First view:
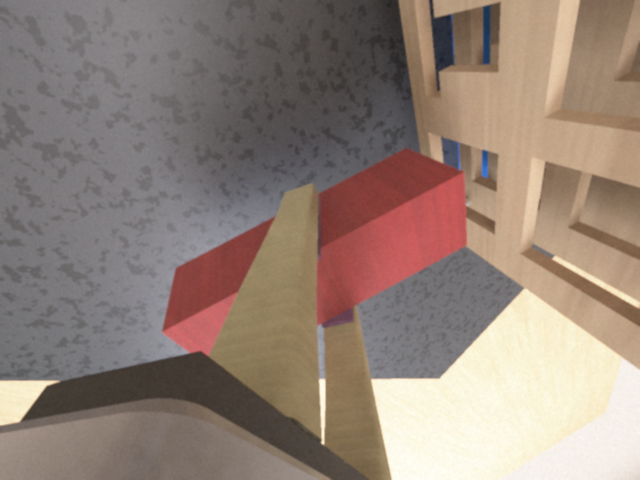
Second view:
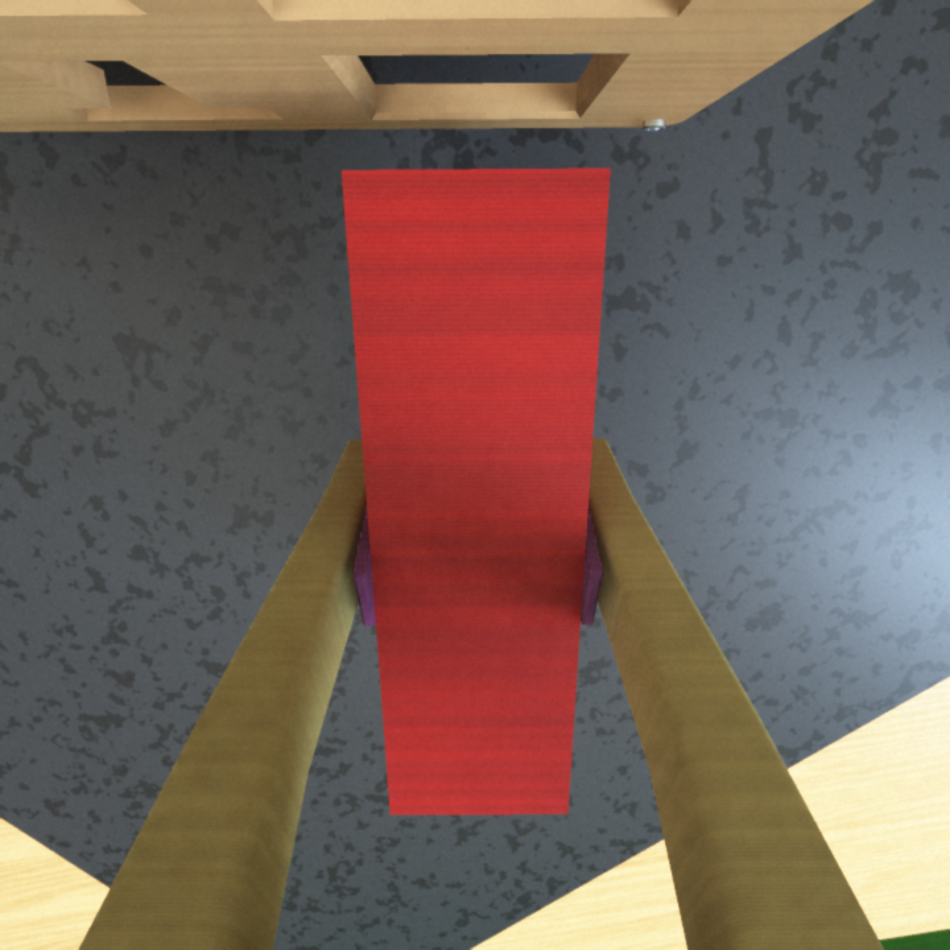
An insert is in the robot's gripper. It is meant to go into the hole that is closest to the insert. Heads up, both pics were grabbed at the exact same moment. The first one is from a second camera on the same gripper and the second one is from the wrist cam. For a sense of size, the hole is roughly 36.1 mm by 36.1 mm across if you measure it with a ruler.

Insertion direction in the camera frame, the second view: [-0.01, -0.94, -0.35]
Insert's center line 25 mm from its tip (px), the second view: (476, 341)
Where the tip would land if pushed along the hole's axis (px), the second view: (475, 93)
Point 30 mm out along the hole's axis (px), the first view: (401, 213)
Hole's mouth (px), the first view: (460, 181)
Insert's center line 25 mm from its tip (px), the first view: (386, 221)
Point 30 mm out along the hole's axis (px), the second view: (476, 297)
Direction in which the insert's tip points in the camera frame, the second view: [-0.01, -0.94, -0.35]
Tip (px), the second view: (475, 183)
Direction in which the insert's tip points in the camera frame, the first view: [0.88, -0.47, 0.04]
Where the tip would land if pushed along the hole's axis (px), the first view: (460, 181)
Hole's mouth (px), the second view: (475, 93)
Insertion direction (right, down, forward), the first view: [0.88, -0.47, 0.04]
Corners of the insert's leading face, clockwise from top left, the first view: (406, 147), (464, 171), (467, 244), (417, 209)
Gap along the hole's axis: 13 mm
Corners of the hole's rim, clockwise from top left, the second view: (331, 58), (620, 55), (575, 117), (376, 118)
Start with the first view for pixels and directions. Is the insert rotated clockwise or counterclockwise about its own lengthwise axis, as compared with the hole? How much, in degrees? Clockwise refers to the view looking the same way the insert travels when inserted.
0 deg
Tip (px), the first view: (435, 194)
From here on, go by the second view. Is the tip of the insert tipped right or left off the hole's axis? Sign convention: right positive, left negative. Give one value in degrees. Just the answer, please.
0
